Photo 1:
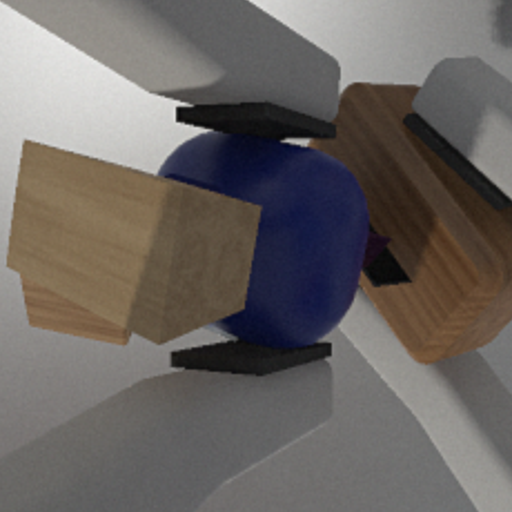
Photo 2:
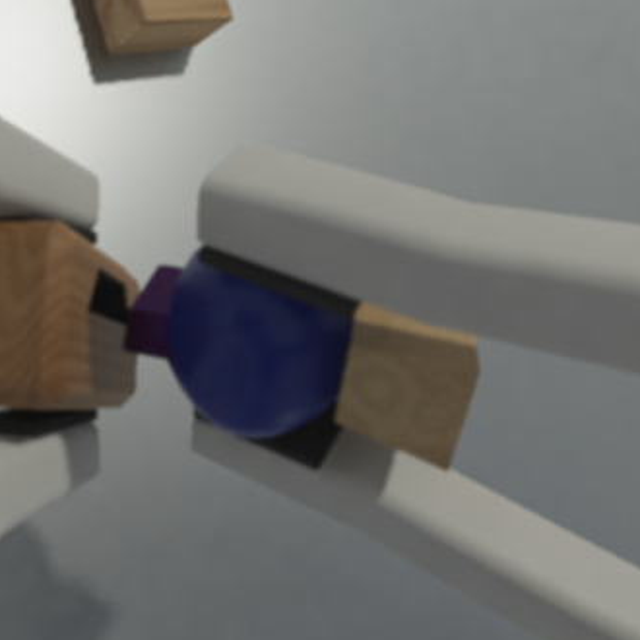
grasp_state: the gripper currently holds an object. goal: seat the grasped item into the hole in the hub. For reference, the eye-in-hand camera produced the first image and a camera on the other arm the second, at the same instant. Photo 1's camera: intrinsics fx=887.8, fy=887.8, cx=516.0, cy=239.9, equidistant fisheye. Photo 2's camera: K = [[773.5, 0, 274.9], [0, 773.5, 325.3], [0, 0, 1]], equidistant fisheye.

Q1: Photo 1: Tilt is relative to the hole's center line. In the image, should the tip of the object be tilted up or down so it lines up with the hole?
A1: up

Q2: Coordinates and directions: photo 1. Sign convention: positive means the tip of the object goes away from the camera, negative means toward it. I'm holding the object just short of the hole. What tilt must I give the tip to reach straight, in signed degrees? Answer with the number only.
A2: -8.0

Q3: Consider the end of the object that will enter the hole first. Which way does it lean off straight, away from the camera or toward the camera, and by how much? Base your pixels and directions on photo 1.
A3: Away from the camera, 8.0°

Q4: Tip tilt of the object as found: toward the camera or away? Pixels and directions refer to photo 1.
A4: As found, the tip is tilted 8.0° away from the camera.

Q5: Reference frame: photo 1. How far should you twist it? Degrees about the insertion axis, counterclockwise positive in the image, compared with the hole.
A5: -35.4

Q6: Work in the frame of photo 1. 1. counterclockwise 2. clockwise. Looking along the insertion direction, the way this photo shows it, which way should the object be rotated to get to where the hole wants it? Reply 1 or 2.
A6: 2
